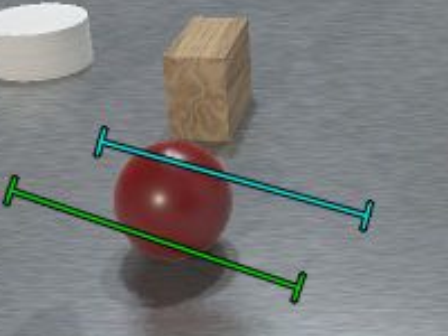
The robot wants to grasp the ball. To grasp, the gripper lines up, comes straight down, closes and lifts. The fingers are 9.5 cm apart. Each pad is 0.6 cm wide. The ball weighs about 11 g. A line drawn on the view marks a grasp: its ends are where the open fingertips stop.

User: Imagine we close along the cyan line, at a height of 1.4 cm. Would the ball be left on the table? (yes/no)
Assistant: yes
